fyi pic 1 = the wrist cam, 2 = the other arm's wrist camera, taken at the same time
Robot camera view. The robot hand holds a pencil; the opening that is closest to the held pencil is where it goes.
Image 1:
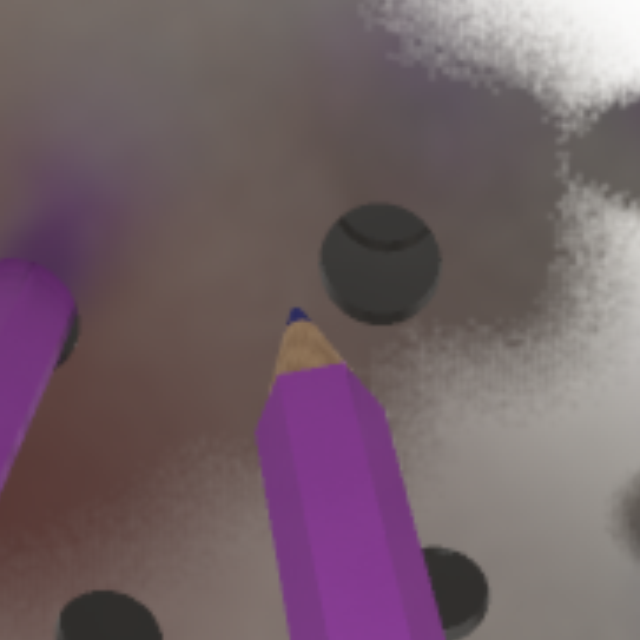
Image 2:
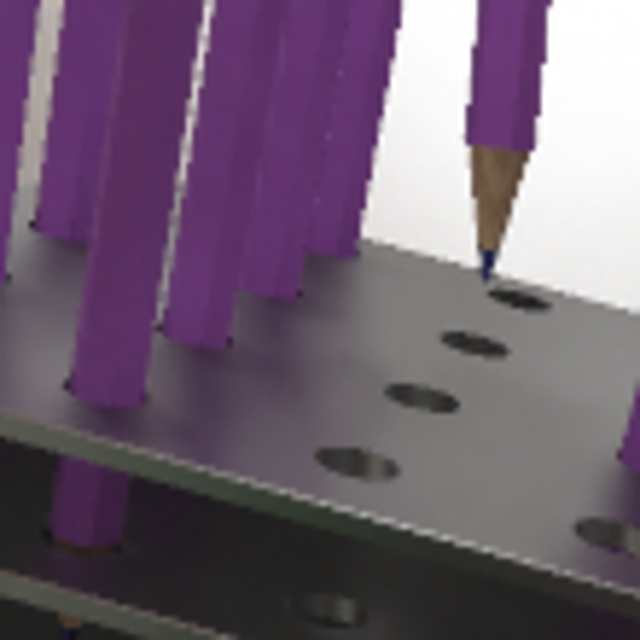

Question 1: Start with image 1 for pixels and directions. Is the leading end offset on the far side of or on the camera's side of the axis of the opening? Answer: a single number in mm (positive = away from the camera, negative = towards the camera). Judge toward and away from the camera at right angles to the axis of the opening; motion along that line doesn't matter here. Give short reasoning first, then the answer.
Image 1: leading end at [296, 312], opening at [380, 265]
Image 2: leading end at [485, 281], opening at [422, 398]
Let g be the gap along the axis, d the offset away from image 1's camera, and s the offset to the right in image 1
s ≈ -6.8 mm
In image 1 it looks 4.5 mm out along the axis: 0.32 g + 0.95 d + 0.05 s = 4.5
In image 2 it looks 17.6 mm out along the axis: 0.96 g + 0.26 d + 0.14 s = 17.6
Solving: g = 19.7 mm, d = -1.6 mm
Answer: -1.6
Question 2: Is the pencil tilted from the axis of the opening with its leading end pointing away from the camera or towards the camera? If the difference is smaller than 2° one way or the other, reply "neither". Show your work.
Leading end at [296, 312]
30 mm back along its center line: [336, 499]
If it were straight, that would be at [269, 458]
The difference has a component of 33.4 px away from the camera
At about 12.64 px/mm, that's 33.4 / 12.64 = 2.6 mm
Its rear end leans asin(2.6 / 30) = 5° that way, so its leading end points towards the camera
Answer: Towards
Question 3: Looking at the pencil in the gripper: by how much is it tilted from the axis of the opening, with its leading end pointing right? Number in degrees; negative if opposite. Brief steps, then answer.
Leading end at [296, 312]
30 mm back along its center line: [336, 499]
If it were straight, that would be at [269, 458]
The difference has a component of 71.8 px right
At about 13.65 px/mm, that's 71.8 / 13.65 = 5.3 mm
Its rear end leans asin(5.3 / 30) = 10° that way, so its leading end points left
Answer: -10
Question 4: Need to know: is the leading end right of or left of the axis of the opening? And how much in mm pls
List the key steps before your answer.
Leading end at [296, 312], opening at [380, 265]
Gap along the axis ≈ 19.8 mm
Pushed straight in, it lands at [310, 236]
Its miss has a component of 73.4 px left
Scale that way ≈ 10.74 px/mm
Offset = 73.4 / 10.74 = 6.8 mm
Answer: Left, 6.8 mm
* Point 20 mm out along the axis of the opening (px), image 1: [373, 343]
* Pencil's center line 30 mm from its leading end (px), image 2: [508, 58]
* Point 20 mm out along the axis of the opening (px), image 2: [450, 264]
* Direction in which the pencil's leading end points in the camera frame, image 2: [-0.11, 0.96, 0.26]
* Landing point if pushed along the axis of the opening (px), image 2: [456, 415]
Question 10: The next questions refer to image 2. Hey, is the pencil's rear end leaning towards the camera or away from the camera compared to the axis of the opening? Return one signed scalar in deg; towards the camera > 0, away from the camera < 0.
-9
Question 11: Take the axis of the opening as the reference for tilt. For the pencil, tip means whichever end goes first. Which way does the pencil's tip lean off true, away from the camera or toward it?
Toward
